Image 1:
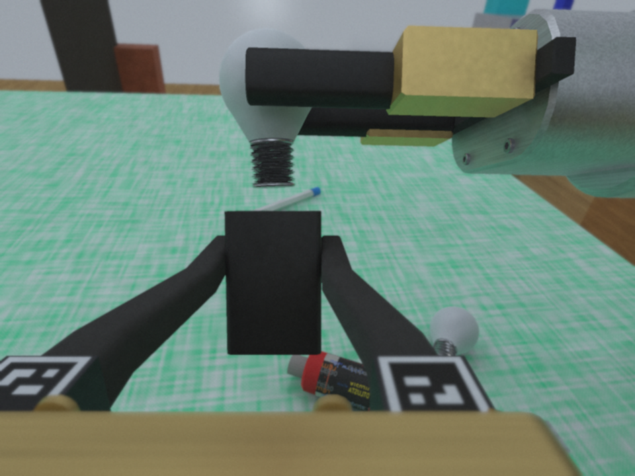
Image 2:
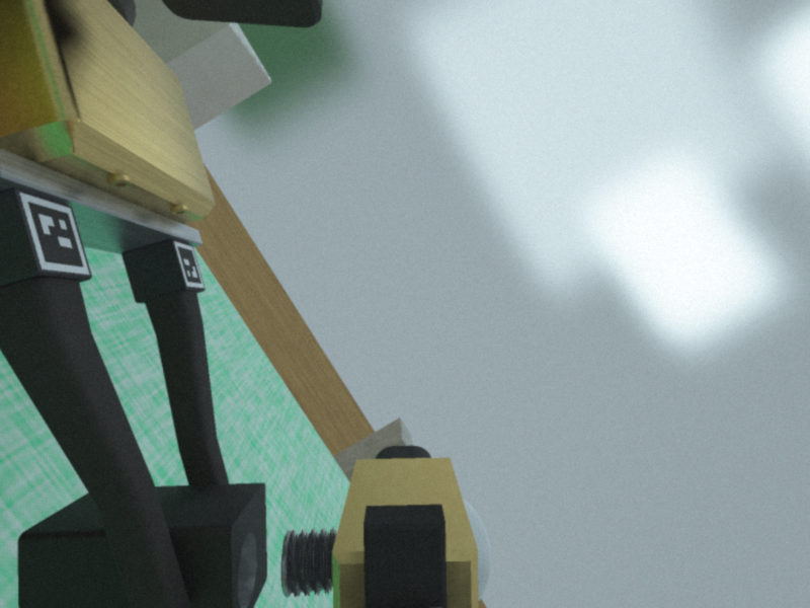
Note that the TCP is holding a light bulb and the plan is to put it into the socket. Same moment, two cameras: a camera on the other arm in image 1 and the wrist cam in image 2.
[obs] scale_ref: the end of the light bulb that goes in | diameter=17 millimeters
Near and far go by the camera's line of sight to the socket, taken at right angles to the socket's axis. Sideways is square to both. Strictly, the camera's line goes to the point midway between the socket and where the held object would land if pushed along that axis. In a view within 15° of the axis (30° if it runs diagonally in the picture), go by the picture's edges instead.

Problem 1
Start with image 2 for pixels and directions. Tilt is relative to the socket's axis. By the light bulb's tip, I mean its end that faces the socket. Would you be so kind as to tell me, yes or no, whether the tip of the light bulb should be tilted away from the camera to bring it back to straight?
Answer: Yes
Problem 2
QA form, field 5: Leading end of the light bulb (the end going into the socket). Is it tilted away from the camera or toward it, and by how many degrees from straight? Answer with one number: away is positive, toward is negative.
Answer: -2°
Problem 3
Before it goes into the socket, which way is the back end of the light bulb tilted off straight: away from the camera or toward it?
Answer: The back end is tilted 2° away from the camera.
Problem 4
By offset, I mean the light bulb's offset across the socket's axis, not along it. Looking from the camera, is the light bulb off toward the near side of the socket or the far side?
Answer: Far side
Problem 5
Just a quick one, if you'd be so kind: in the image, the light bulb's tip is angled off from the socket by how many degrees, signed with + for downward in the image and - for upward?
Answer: +2°
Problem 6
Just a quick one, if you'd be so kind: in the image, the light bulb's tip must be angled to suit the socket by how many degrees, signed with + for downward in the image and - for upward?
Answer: -2°
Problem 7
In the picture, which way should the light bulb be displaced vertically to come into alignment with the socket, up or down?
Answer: Down
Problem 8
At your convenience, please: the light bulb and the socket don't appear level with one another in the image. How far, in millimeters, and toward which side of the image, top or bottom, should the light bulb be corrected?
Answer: Toward the bottom, 1 mm
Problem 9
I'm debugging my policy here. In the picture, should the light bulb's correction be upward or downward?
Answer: Downward
